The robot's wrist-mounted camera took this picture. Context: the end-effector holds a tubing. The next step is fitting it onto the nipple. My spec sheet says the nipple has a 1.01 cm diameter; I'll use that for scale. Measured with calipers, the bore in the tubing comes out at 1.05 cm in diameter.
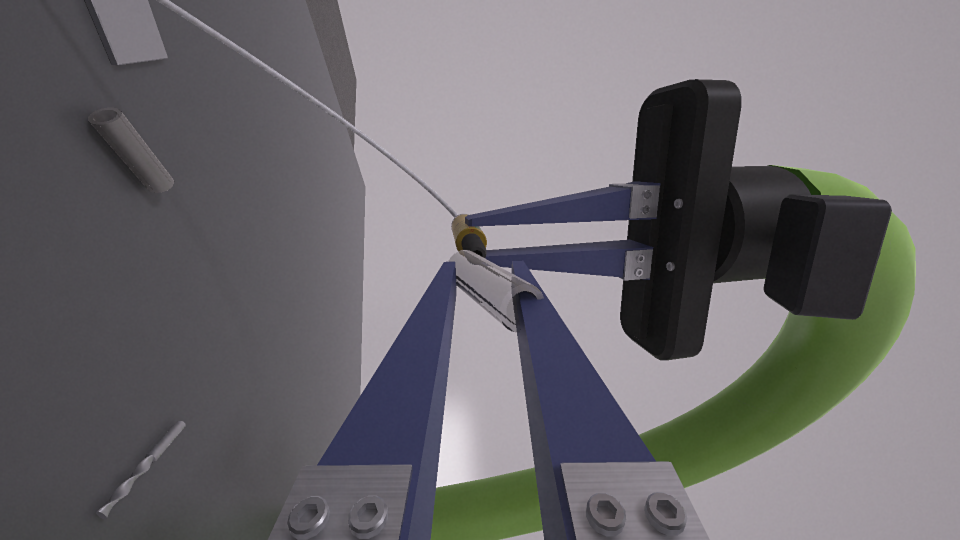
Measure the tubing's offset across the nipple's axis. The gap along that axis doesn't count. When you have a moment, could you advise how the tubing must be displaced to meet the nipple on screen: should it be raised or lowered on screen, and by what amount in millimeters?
Raised, 2 mm
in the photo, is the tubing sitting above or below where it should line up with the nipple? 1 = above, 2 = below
2
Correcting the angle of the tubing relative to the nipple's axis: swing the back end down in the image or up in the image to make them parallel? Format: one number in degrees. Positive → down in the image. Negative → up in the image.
1
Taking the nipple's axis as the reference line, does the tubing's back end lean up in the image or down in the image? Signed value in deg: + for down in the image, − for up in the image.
-1
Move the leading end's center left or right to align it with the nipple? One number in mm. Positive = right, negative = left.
7
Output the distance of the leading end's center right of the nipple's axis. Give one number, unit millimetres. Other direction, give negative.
-7
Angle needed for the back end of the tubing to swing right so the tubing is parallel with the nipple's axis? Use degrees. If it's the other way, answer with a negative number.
-16
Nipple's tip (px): (476, 255)
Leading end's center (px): (463, 267)
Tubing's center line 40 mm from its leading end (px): (508, 298)
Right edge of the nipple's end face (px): (485, 255)
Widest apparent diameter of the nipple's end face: 18 px
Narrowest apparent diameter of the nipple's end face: 17 px
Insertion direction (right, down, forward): [-0.12, -0.27, 0.96]
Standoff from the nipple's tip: 13 mm
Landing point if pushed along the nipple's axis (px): (461, 259)
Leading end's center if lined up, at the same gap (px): (480, 263)
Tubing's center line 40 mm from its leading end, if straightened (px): (473, 303)
